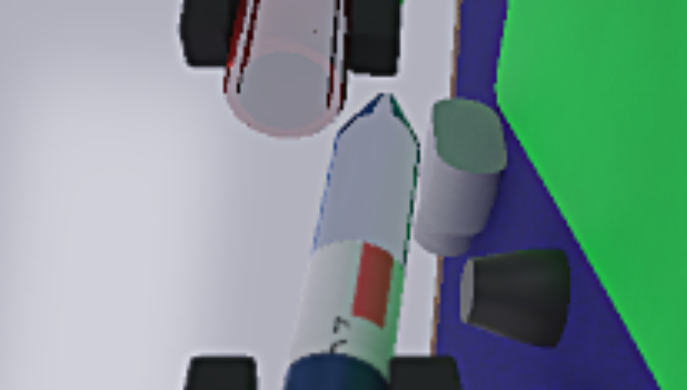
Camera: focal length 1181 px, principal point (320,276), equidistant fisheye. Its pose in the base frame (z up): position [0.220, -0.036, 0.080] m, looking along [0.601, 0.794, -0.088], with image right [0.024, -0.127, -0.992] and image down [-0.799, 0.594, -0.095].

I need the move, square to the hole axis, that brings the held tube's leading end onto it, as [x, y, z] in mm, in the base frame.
[0.4, 1.9, 13.1]

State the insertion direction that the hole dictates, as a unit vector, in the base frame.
[0.99, 0.14, -0.05]

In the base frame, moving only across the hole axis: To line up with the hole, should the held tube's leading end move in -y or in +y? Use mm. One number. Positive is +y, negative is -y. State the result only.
2

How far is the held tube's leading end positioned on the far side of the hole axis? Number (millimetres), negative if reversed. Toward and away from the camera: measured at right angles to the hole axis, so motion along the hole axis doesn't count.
-1

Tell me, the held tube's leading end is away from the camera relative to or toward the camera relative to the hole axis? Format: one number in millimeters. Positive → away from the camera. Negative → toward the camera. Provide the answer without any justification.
-1

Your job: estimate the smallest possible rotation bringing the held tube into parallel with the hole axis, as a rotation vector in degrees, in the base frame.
[1, -5, 3]

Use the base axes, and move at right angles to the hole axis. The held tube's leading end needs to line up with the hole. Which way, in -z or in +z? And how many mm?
+z, 13 mm

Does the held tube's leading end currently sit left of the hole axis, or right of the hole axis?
right

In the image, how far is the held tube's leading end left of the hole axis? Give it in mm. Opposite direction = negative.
-13

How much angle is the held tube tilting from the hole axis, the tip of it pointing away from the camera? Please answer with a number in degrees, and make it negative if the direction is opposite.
-2
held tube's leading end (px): (385,100)
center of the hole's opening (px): (284,91)
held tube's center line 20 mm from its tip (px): (367,204)
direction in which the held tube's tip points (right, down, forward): [0.14, -0.72, 0.68]
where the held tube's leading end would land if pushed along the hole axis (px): (385,94)
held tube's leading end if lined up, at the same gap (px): (283,97)
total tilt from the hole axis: 6°
